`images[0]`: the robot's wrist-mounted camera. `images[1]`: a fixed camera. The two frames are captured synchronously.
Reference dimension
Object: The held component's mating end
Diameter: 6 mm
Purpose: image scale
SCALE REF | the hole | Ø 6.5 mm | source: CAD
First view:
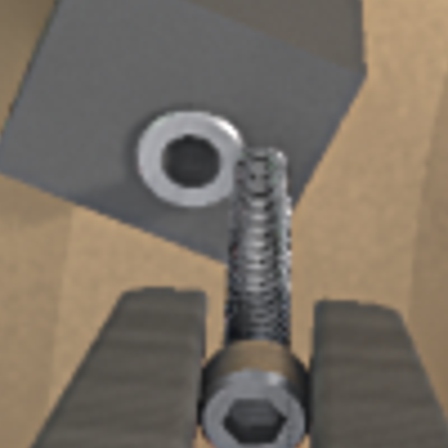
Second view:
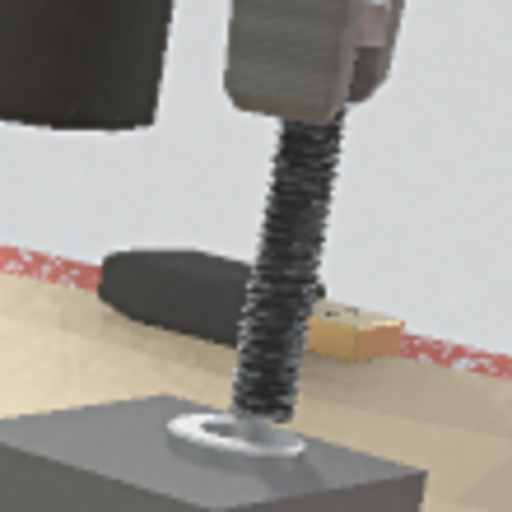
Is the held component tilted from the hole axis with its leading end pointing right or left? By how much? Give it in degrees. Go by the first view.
Left, 1 degree
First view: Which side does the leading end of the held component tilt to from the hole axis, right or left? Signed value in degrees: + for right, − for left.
-1
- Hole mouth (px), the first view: (191, 162)
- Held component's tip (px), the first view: (261, 169)
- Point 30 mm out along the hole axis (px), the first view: (162, 355)
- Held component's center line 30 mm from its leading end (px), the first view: (255, 367)
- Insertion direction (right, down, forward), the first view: [0.05, -0.37, 0.93]
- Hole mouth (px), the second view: (237, 431)
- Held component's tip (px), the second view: (260, 414)
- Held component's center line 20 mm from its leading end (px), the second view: (301, 182)
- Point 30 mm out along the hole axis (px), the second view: (297, 74)
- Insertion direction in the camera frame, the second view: [-0.13, 0.94, 0.30]
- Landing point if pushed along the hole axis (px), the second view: (260, 417)
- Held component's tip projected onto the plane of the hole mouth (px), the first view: (261, 168)
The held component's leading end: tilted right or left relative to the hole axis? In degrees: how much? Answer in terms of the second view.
0 degrees
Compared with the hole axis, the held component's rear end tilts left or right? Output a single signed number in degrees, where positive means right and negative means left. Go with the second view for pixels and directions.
0
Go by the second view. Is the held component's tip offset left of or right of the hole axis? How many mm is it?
Right, 1.7 mm
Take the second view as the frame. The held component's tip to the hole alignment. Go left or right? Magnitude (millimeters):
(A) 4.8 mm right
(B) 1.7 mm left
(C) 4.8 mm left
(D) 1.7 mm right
B
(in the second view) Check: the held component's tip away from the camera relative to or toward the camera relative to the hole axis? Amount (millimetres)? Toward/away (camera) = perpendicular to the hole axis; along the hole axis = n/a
Away, 7.1 mm
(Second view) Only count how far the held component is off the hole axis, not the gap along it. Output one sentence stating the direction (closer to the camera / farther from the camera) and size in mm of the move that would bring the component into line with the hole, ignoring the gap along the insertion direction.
Move it 7.1 mm closer to the camera.
